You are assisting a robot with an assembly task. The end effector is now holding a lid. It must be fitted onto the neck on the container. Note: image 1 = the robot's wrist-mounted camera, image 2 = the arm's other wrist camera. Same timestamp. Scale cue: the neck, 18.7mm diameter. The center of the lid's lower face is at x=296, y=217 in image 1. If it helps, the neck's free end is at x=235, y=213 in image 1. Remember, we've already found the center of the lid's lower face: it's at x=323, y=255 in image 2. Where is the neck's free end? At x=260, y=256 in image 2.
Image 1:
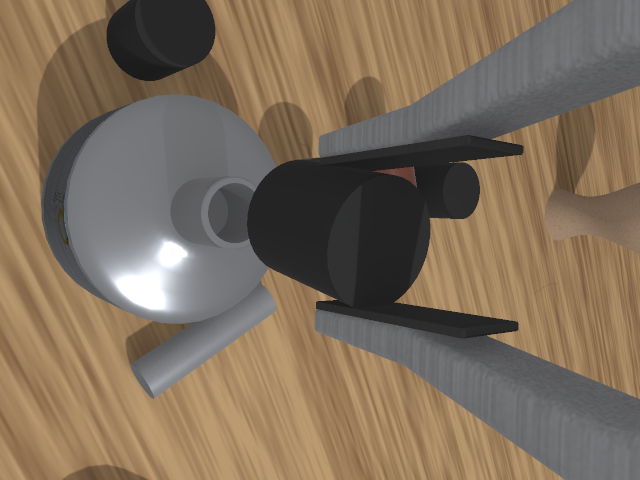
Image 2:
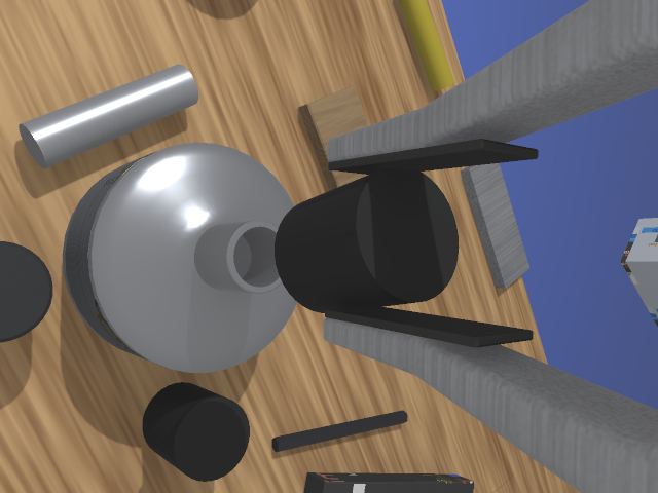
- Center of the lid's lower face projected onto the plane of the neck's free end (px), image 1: x=236, y=213
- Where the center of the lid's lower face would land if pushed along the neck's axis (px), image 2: x=260, y=256
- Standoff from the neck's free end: 27.1 mm
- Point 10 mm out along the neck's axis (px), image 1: x=255, y=214
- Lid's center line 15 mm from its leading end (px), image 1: x=340, y=230
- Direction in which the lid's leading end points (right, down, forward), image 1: [-0.60, -0.21, 0.78]
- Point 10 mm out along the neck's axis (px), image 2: x=281, y=256

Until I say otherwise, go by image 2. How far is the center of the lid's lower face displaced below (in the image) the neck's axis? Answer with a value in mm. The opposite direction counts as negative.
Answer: -0.1

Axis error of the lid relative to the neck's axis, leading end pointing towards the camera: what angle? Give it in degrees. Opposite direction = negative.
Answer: -0.6
